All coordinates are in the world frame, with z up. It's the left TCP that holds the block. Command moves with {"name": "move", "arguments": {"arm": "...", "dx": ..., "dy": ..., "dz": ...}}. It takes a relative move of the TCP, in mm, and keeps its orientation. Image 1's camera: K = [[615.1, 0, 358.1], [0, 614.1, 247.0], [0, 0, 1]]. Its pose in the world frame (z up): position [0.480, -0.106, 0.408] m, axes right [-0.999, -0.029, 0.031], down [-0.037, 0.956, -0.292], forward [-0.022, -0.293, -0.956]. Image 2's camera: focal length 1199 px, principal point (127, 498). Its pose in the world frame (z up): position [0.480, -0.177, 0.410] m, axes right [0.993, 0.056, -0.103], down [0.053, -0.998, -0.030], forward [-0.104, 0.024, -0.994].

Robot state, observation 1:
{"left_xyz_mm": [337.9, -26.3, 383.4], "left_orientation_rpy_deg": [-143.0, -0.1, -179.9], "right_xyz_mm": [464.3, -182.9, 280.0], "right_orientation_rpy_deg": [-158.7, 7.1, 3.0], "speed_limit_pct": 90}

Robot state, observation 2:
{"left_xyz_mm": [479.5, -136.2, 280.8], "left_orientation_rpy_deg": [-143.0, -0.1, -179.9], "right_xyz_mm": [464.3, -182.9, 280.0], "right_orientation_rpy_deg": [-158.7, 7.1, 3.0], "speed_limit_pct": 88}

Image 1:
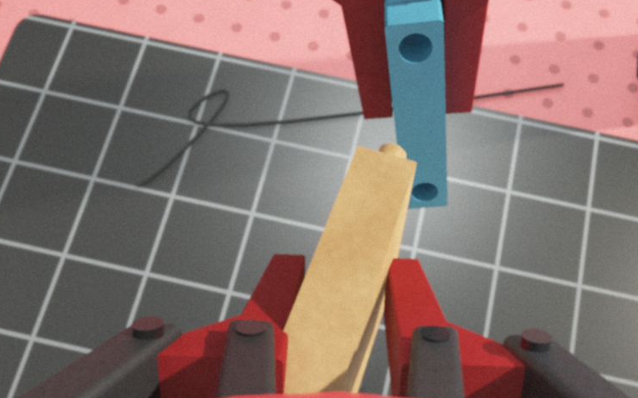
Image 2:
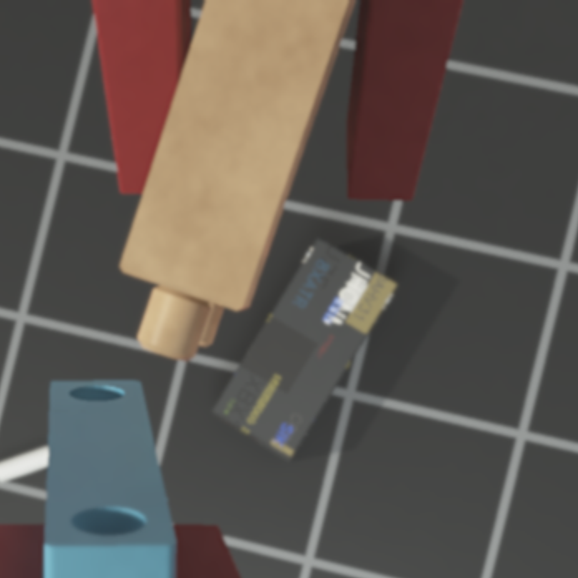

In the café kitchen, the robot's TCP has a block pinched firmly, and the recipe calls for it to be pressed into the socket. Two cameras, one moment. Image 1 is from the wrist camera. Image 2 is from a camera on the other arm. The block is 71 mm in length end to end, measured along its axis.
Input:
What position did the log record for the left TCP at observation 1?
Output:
[337.9, -26.3, 383.4]
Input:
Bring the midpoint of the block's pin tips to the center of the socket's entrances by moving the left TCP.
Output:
{"name": "move", "arguments": {"arm": "left", "dx": -6.2, "dy": -12.3, "dz": 12.3}}
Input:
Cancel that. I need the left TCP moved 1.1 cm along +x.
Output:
{"name": "move", "arguments": {"arm": "left", "dx": 11.0, "dy": 0.0, "dz": 0.0}}
